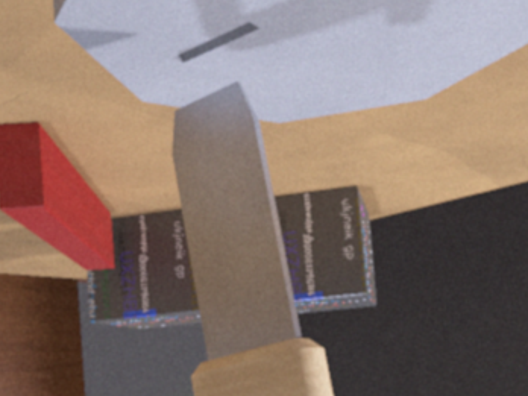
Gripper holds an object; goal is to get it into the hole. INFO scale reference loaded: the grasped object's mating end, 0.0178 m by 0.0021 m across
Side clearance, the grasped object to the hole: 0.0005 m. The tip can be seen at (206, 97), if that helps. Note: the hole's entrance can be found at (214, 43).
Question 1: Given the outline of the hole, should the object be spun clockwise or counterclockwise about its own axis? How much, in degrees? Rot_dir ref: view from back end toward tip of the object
Counterclockwise, 8.2 degrees

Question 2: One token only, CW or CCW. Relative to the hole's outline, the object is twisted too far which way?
CW

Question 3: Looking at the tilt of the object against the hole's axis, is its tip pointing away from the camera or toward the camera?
Away

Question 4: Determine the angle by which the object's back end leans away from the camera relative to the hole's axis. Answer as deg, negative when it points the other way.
-5.4

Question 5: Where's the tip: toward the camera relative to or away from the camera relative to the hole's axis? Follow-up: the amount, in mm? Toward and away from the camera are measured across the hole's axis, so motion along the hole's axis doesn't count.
0 mm

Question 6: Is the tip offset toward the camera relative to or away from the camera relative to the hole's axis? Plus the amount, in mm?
0 mm

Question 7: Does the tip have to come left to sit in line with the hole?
No

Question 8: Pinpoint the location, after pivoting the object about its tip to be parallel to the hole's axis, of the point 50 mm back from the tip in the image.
(227, 369)

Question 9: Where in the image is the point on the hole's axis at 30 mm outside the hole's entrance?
(226, 204)

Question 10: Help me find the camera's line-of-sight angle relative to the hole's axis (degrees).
63.3 degrees

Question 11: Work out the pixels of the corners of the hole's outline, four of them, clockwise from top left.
(171, 57), (249, 21), (260, 28), (183, 63)

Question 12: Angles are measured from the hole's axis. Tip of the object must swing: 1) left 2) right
2

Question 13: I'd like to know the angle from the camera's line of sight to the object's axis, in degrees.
61.8 degrees

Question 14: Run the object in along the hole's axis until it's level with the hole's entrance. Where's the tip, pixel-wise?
(202, 43)
